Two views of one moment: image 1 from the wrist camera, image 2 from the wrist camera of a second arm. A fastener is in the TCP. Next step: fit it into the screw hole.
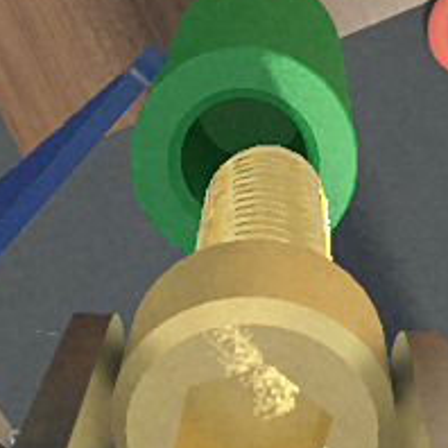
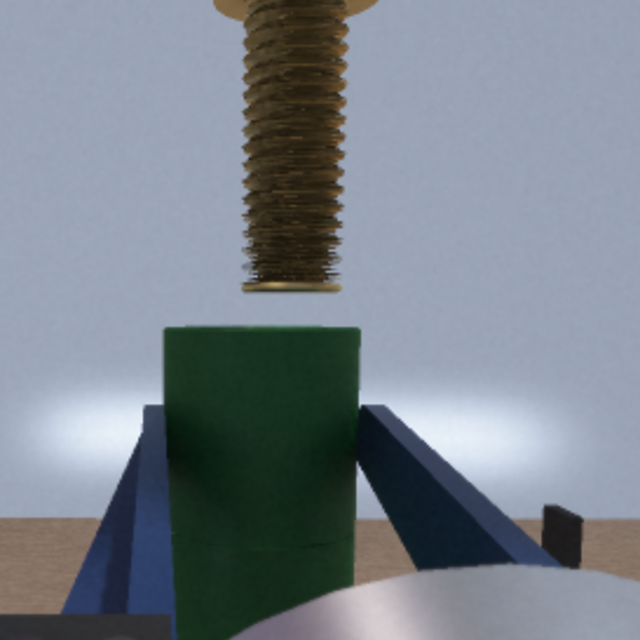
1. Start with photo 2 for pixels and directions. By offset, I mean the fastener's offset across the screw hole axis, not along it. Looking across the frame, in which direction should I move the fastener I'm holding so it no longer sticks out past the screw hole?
To the left.
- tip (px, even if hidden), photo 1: (266,203)
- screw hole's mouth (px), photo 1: (243,165)
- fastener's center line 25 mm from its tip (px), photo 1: (262,264)
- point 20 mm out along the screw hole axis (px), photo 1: (238,207)
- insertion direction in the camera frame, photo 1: [0.05, -0.53, 0.85]
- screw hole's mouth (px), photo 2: (260,327)
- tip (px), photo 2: (291,292)
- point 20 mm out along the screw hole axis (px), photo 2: (262,222)
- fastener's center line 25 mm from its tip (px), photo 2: (293,159)
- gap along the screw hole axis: 6.7 mm
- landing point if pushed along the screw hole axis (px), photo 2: (290,327)
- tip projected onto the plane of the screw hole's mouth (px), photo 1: (267,189)
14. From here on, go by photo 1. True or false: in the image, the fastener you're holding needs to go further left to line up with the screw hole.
True
